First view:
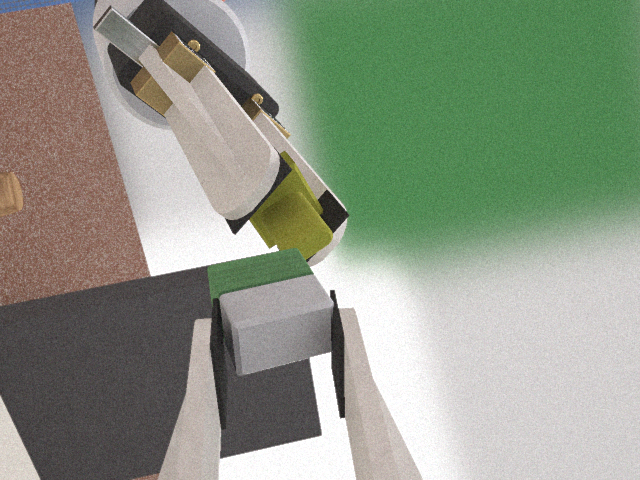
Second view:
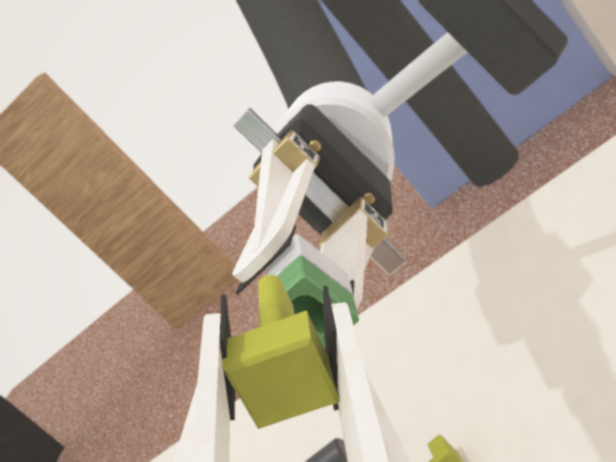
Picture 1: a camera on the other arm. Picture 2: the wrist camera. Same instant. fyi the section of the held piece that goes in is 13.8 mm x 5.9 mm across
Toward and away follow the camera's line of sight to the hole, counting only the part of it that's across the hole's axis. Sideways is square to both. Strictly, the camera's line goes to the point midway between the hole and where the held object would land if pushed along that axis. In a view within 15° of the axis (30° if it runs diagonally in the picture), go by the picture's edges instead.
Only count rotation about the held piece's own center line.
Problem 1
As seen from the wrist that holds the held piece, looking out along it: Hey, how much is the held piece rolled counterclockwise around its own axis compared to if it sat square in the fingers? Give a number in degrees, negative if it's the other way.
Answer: 18
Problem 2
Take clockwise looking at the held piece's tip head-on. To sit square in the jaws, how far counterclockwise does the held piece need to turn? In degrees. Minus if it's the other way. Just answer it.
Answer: 18
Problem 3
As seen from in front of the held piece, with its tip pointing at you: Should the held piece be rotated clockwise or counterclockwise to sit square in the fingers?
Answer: counterclockwise
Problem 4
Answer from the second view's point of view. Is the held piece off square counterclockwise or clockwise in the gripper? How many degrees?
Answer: counterclockwise, 18°
